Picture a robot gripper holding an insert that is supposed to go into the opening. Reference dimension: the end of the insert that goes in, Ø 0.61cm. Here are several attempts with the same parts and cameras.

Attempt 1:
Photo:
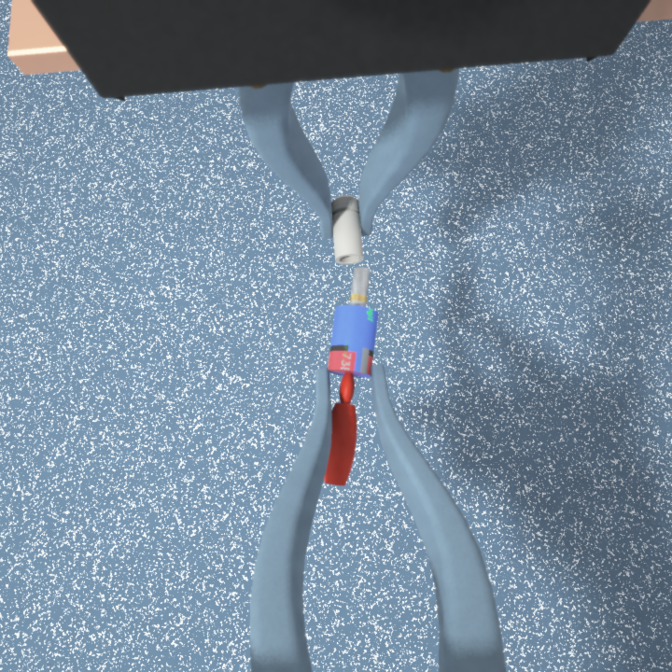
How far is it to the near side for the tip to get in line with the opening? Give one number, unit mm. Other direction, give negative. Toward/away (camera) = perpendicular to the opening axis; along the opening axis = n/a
+1.7

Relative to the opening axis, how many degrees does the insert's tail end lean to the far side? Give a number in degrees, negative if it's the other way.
+0.1

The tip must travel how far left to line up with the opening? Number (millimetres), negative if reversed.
+4.4

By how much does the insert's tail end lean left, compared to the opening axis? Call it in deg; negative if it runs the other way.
+11.4
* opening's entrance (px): (349, 259)
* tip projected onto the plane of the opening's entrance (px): (361, 260)

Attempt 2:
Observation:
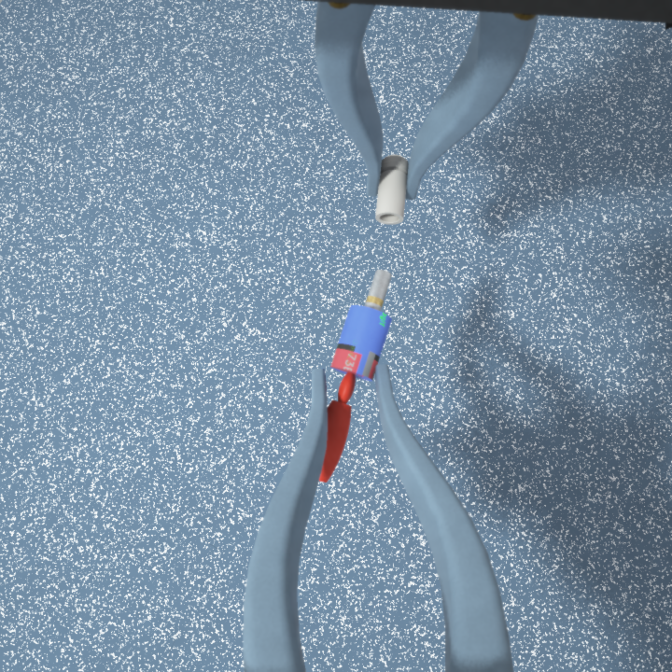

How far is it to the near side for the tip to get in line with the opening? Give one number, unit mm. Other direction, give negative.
+0.4

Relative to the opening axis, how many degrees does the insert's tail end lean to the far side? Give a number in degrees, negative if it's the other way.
+0.3

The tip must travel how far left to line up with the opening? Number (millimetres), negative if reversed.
0.0

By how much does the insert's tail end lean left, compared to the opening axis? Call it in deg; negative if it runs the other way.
+11.8
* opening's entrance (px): (389, 218)
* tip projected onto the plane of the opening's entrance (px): (389, 219)

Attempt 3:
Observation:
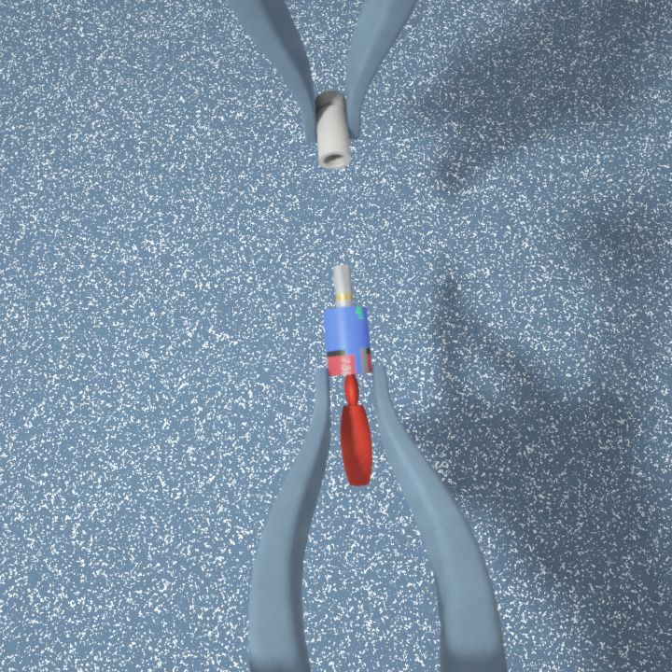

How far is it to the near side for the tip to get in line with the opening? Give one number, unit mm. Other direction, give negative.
+21.3

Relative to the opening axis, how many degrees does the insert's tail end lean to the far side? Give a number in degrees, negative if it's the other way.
+7.3

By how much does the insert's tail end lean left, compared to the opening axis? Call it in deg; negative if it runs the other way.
-0.6
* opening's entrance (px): (334, 160)
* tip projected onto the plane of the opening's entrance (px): (336, 192)

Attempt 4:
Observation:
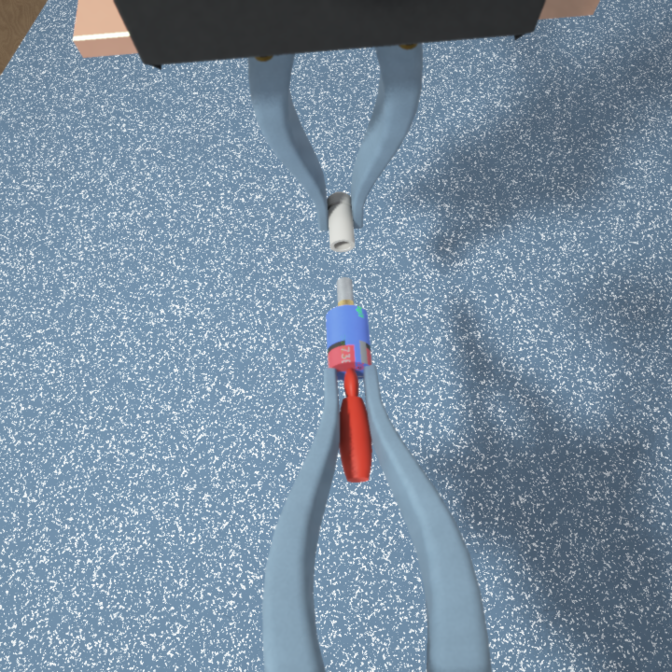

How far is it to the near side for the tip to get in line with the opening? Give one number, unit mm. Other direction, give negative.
-6.5

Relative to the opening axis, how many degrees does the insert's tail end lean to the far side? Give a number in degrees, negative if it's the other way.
-9.8

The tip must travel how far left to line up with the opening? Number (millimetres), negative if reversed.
-0.3

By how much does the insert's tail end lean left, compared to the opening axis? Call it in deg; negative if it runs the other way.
+0.1
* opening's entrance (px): (342, 246)
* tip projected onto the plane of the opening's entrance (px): (341, 238)

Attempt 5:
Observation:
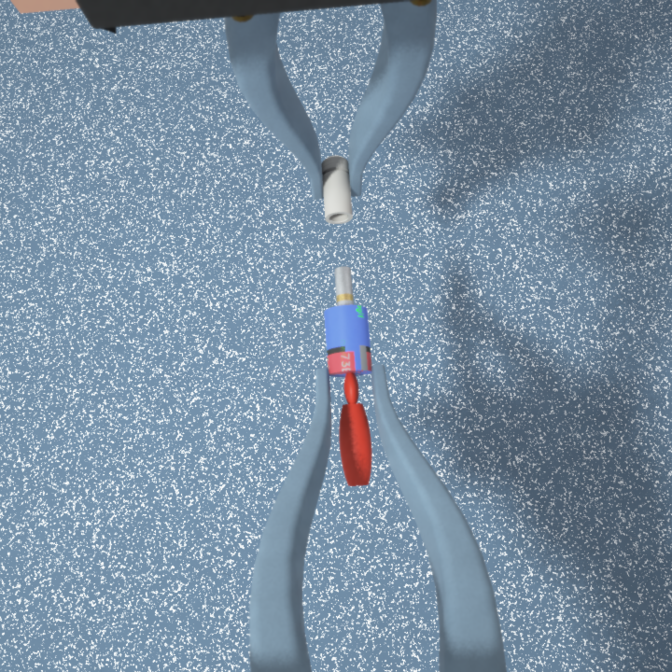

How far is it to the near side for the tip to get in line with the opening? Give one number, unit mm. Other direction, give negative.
0.0

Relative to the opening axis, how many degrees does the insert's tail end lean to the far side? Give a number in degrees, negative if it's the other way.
0.0

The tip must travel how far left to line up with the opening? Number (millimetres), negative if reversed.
0.0

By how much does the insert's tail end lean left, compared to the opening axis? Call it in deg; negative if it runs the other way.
0.0
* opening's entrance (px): (338, 218)
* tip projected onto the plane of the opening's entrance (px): (338, 218)

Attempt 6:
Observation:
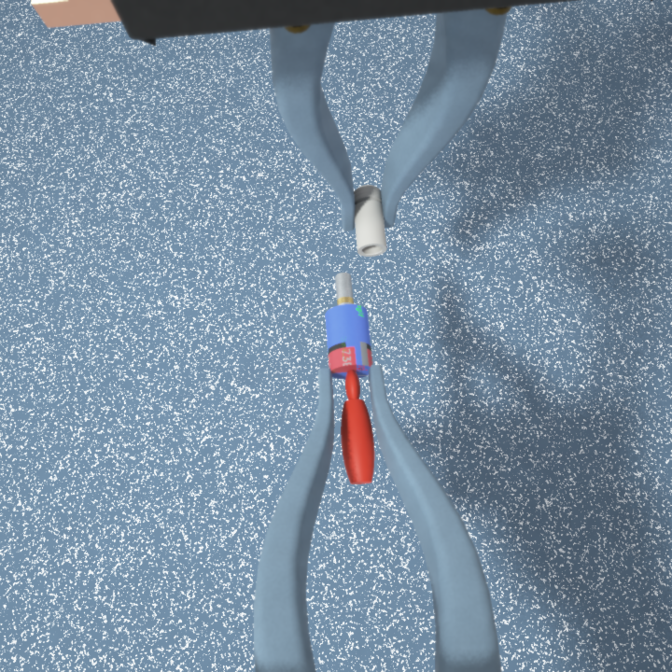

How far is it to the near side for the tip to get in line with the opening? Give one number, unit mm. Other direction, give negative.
+14.9

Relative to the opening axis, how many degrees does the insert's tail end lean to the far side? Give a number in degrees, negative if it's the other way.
-7.3

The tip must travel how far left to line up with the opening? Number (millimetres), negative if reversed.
-11.4

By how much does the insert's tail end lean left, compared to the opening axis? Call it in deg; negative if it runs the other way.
-0.7
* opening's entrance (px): (372, 250)
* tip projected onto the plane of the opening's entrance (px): (342, 269)

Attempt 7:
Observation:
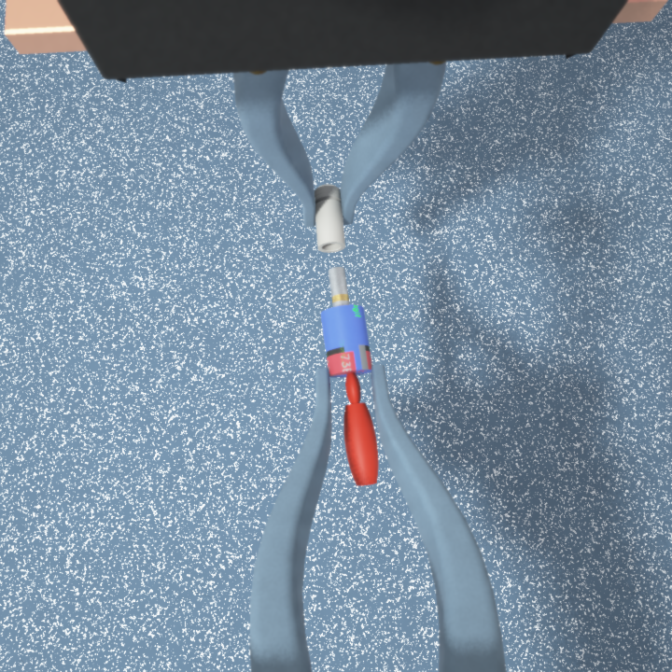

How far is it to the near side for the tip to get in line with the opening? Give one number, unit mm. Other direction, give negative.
-2.0

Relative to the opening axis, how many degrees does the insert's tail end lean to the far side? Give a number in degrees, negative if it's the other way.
+0.3

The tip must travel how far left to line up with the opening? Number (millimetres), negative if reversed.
+1.0

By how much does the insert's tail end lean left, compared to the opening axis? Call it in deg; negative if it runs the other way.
-2.8
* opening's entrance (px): (331, 247)
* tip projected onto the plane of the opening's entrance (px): (334, 245)

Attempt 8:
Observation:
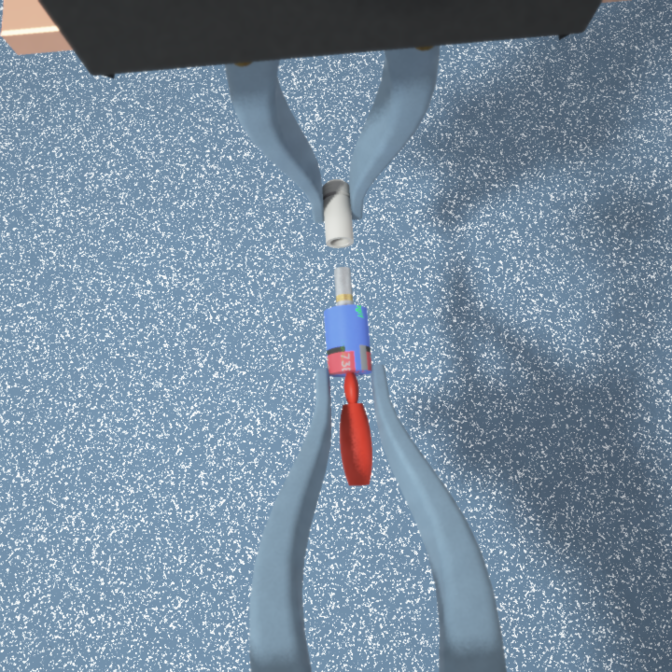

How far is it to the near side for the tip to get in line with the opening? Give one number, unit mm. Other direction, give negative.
-0.2

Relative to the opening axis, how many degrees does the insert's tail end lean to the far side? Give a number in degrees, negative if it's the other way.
-0.4

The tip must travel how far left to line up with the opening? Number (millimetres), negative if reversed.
+0.1

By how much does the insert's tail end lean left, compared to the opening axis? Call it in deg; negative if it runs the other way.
-0.2
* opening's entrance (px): (339, 242)
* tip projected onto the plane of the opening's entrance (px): (340, 242)
